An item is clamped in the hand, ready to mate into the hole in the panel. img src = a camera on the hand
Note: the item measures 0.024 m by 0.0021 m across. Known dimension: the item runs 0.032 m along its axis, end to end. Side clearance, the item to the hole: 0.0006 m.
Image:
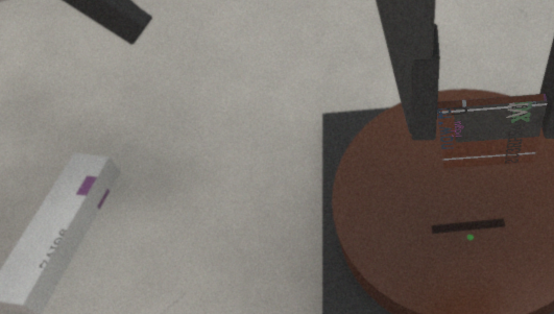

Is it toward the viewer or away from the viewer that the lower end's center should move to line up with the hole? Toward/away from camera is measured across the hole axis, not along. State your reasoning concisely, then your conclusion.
Lower end at (487, 162), hole at (468, 226)
Gap along the axis ≈ 45.1 mm
Pushed straight in, it lands at (476, 238)
Its miss has a component of 11.5 px toward the viewer
Scale that way ≈ 2.61 px/mm
Offset = 11.5 / 2.61 = 4.4 mm
Answer: away

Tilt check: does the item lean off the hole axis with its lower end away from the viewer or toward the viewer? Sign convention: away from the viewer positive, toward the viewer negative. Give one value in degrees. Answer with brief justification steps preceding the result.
If it were straight, the item would be seen about 35° from end-on
It's seen about 25° from end-on
Its tail end leans 35 - 25 = 10° toward the viewer, so its lower end points away from the viewer
Answer: +10

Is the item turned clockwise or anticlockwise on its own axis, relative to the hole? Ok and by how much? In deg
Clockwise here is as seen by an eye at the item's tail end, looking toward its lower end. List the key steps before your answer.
Across its lower end, its midline runs from (443, 165) to (532, 158)
Matched to the hole, that would run from (444, 168) to (532, 156)
So it's rolled about 4° clockwise
Answer: clockwise, 4°
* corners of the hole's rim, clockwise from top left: (431, 225), (503, 218), (505, 226), (432, 233)
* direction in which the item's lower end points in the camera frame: [0.08, 0.42, 0.90]
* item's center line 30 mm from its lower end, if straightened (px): (499, 85)
